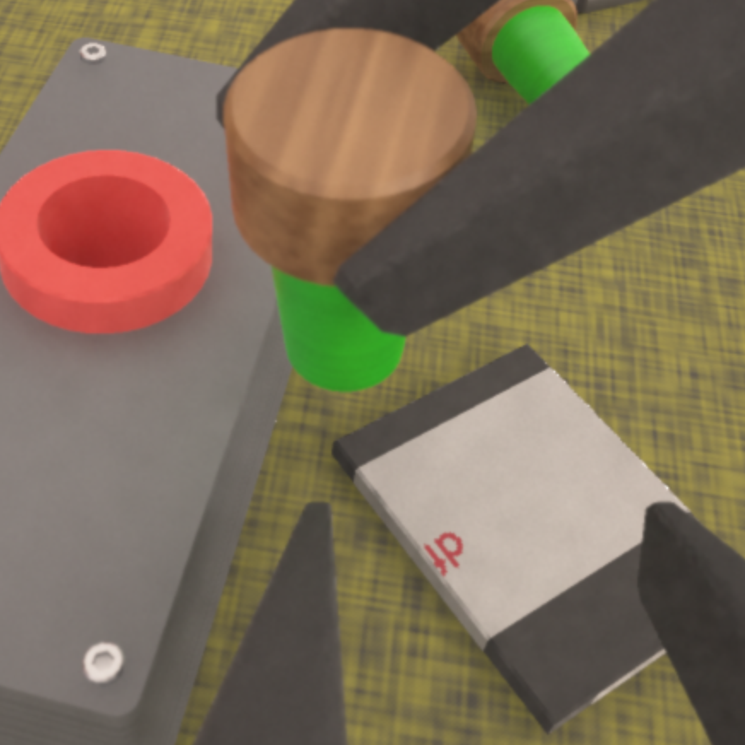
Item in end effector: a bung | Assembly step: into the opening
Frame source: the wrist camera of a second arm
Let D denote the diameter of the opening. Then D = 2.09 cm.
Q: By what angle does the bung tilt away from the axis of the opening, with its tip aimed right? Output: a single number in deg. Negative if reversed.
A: 5

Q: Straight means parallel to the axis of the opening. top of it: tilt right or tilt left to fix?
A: right

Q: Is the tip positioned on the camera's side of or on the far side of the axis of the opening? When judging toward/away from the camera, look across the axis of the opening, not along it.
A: Camera's side

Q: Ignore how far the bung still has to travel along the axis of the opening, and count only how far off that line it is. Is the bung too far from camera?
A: No

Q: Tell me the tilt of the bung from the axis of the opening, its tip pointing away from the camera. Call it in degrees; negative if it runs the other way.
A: 2

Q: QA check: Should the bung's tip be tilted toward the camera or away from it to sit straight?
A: The tip should be tilted 2° toward the camera.
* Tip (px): [344, 343]
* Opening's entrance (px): [104, 219]
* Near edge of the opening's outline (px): [98, 268]
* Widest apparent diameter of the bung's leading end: 117 px
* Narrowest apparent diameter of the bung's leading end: 93 px
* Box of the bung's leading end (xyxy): [286, 298, 402, 391]
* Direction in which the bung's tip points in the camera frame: [0.02, 0.62, 0.78]
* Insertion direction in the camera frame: [-0.07, 0.65, 0.75]
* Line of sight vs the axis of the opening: 46°
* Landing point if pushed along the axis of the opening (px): [342, 356]
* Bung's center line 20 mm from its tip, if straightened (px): [360, 245]
